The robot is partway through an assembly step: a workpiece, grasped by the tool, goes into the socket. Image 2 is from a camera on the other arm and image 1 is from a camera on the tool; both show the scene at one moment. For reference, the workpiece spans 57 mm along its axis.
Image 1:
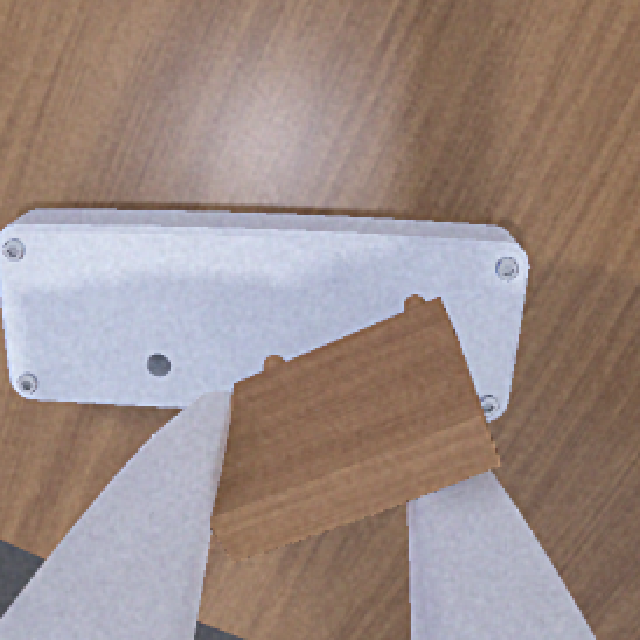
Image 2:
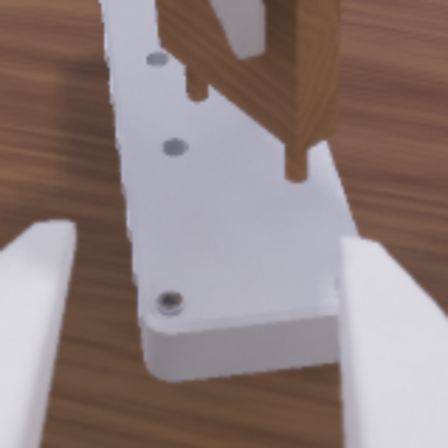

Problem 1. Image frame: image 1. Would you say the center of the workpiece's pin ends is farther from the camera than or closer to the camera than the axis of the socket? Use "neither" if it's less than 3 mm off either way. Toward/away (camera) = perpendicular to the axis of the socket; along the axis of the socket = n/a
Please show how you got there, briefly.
Image 1: tip at [343, 334], socket at [228, 368]
Image 2: tip at [245, 135], socket at [165, 101]
Let g be the gap along the axis, d the offset away from image 1's camera, and s the offset to the right in image 1
s ≈ 24.2 mm
In image 1 it looks -13.2 mm out along the axis: 0.43 g + 0.89 d - 0.14 s = -13.2
In image 2 it looks -7.7 mm out along the axis: 0.79 g - 0.01 d - 0.61 s = -7.7
Solving: g = 8.7 mm, d = -15.3 mm
Answer: Closer
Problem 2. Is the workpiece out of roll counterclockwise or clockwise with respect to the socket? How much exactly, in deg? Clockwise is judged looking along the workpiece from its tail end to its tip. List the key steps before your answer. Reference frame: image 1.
Across its tip, its midline runs from [265, 367] to [424, 299]
Matched to the socket, that would run from [255, 330] to [430, 338]
So it's rolled about 28° counterclockwise
Answer: 28° counterclockwise
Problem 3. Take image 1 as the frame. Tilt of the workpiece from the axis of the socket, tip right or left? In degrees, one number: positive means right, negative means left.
0
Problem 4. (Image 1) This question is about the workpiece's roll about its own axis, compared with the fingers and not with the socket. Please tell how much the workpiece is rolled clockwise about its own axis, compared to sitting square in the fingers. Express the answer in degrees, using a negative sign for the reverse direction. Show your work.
Across its tip, its midline runs from [265, 367] to [424, 299]
Square in the fingers, that would run from [255, 330] to [430, 338]
So it's rolled about 28° counterclockwise
Answer: -28
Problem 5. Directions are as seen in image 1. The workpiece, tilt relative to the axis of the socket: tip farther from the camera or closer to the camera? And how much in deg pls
2° closer
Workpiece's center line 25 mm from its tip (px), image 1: [346, 391]
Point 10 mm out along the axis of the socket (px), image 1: [223, 388]
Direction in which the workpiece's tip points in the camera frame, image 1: [0.07, -0.45, 0.89]
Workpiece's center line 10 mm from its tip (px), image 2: [243, 96]
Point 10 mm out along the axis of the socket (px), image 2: [164, 65]
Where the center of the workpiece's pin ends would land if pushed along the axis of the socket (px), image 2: [244, 168]
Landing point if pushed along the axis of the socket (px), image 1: [342, 318]
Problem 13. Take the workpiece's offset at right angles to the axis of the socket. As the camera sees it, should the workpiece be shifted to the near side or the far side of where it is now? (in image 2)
the far side
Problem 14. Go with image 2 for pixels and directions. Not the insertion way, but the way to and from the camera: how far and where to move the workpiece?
23.4 mm farther from the camera
